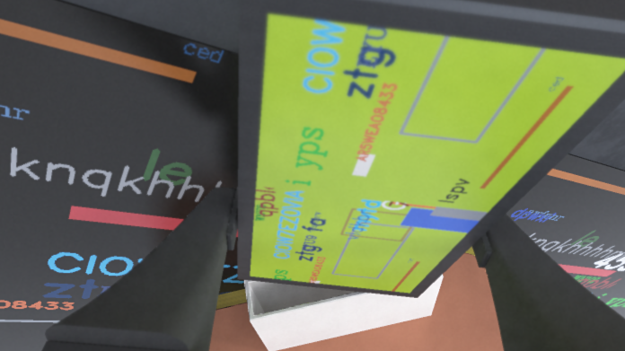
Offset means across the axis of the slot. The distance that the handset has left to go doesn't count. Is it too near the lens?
Yes
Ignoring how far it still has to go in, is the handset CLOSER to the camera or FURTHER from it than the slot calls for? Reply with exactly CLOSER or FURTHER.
CLOSER
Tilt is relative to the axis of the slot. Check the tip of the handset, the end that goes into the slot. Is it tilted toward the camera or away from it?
Away from it
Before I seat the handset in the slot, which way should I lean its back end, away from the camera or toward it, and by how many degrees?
Away from the camera, by 5 degrees.
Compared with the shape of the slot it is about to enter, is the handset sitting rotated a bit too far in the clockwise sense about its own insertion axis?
Yes
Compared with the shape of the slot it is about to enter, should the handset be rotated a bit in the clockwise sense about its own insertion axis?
No
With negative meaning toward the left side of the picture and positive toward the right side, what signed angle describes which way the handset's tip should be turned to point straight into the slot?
+14°
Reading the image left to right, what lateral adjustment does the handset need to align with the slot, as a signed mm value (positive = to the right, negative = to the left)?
+4.2 mm
